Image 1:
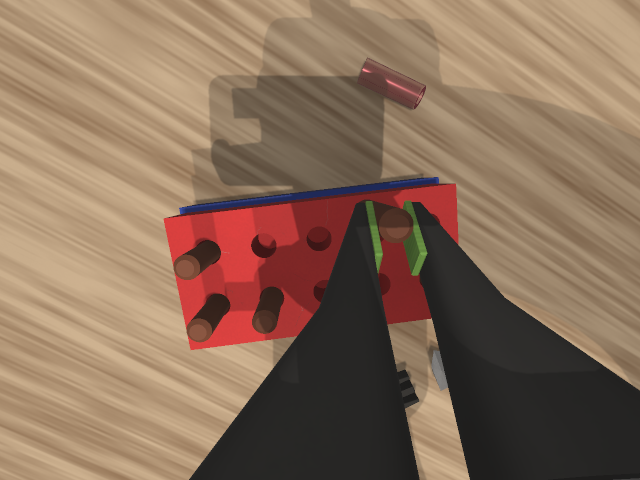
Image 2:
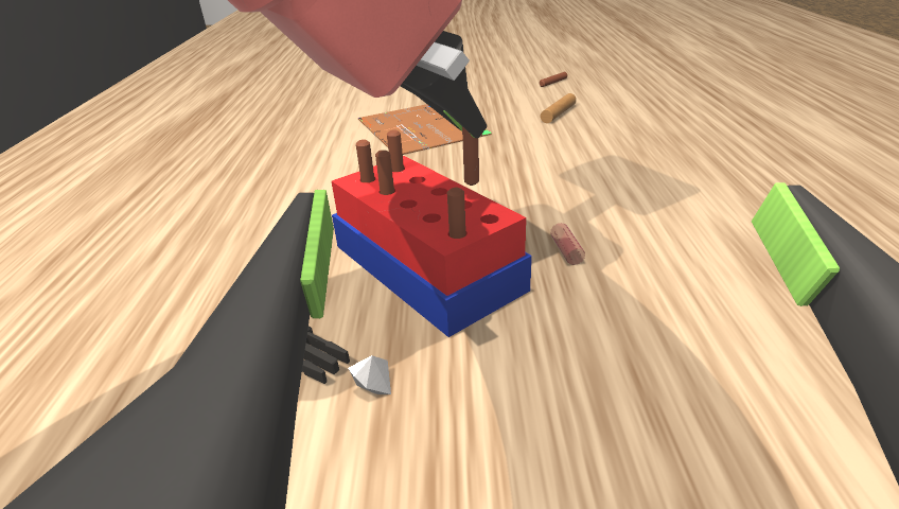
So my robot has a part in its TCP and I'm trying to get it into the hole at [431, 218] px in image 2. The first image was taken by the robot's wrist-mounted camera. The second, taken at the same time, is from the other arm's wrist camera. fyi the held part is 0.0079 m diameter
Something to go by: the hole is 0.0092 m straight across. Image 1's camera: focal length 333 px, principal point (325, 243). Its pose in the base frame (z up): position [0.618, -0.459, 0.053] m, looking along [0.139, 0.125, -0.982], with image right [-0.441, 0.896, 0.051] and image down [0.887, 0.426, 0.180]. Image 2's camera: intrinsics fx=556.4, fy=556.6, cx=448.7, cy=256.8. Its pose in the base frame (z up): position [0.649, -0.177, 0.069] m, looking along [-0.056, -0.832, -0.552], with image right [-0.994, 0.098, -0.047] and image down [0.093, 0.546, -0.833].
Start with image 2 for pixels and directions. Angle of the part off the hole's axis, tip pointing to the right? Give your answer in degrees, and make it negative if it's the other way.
0
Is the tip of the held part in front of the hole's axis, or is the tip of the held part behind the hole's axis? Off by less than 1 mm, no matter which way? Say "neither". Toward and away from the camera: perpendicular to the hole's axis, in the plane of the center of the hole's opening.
Behind
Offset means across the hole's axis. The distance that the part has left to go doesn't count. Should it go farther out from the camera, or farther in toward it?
Farther in toward the camera, 20.6 mm.
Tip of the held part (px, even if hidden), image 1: (365, 210)
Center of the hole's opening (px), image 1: (378, 284)
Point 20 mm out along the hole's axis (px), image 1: (391, 303)
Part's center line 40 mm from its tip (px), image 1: (396, 226)
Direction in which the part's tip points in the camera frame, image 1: [-0.05, -0.18, 0.98]
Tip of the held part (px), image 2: (471, 183)
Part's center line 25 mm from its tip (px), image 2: (470, 137)
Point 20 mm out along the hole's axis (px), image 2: (429, 181)
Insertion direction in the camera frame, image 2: [0.05, 0.83, 0.55]
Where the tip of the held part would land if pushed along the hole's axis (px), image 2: (472, 196)
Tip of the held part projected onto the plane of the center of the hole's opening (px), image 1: (362, 209)
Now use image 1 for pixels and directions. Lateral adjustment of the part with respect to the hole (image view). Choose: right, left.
Right
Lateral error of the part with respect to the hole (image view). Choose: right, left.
Left
